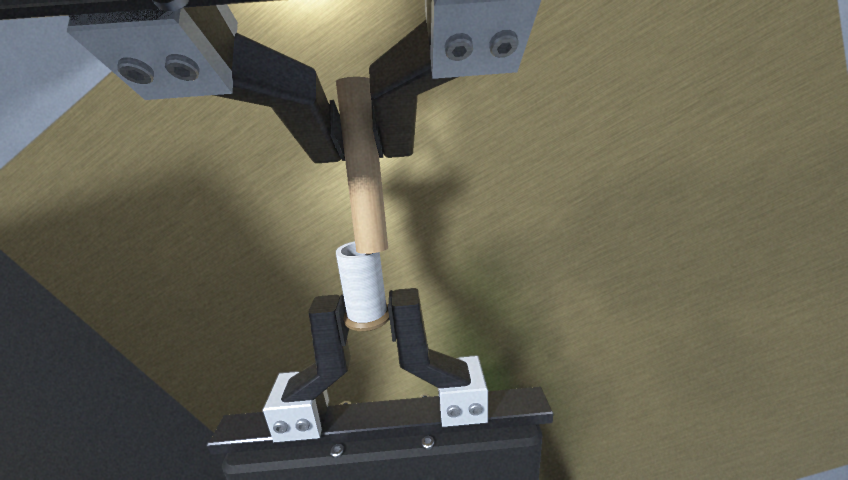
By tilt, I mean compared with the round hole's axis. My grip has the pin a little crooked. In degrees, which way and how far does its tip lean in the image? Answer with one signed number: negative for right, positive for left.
2°
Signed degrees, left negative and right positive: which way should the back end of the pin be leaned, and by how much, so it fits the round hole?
-2°
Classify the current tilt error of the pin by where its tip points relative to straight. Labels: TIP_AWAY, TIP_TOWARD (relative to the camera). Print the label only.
TIP_TOWARD
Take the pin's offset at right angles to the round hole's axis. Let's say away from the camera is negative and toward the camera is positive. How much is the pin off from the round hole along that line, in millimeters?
+4.4 mm
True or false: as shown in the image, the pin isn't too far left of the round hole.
True
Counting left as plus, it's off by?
-4.6 mm
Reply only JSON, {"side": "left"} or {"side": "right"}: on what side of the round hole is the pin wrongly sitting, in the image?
{"side": "right"}
